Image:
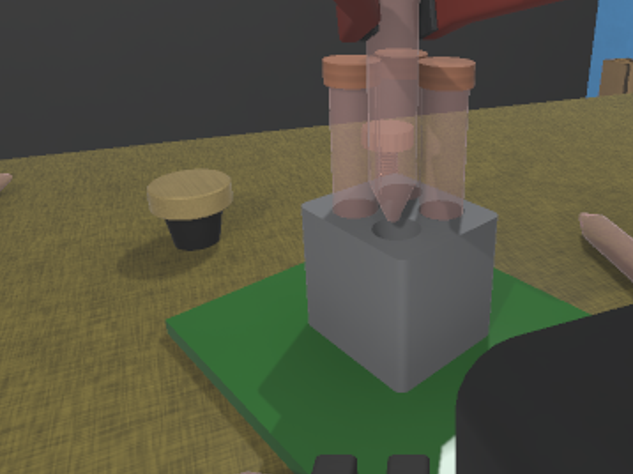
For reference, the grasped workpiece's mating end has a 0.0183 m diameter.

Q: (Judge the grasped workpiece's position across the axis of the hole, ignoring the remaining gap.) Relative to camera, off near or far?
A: Far
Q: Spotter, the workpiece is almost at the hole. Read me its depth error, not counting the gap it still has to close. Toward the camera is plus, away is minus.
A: -4.5 mm
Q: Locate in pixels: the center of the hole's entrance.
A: [396, 228]
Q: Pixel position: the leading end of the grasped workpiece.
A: [392, 219]
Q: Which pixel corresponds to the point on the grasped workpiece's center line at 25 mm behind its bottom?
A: [392, 160]
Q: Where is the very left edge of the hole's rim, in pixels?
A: [371, 228]
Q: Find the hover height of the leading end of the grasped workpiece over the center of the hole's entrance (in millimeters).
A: 1.8
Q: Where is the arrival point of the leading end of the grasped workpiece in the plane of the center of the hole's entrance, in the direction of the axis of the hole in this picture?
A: [392, 223]
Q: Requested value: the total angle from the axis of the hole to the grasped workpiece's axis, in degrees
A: 0
